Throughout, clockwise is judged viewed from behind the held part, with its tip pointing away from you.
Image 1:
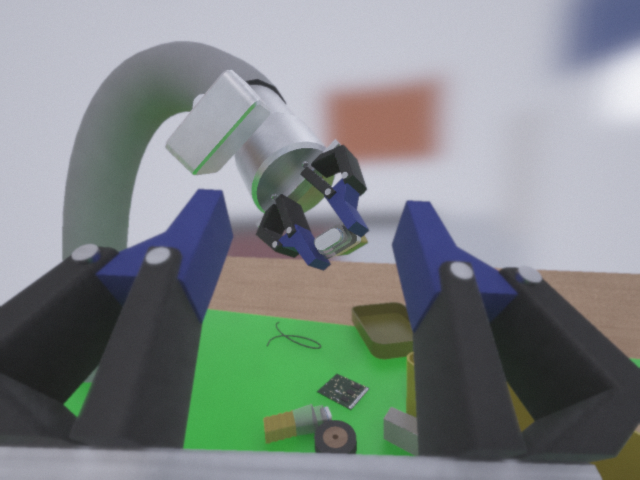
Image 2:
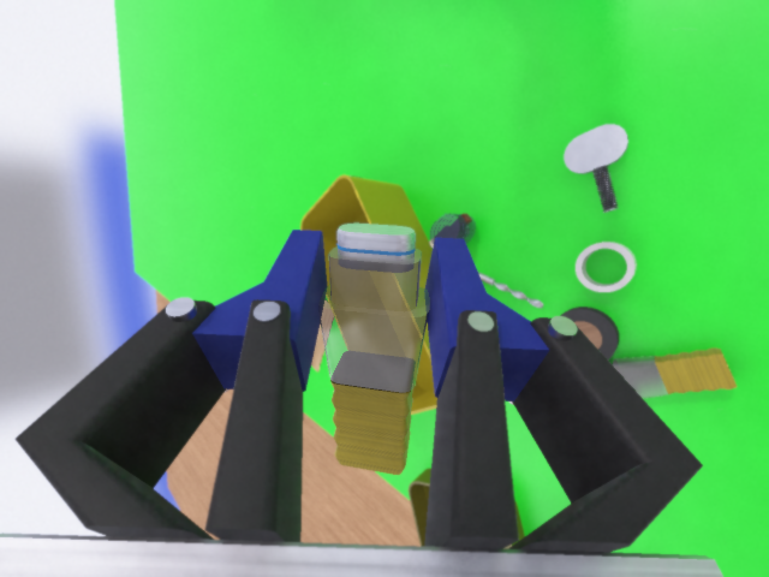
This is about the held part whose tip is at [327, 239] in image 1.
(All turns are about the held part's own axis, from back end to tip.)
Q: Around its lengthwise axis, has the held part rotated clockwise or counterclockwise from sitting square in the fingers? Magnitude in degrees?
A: Counterclockwise, 10.2°
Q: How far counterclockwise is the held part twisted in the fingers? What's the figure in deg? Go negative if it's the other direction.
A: 10.2
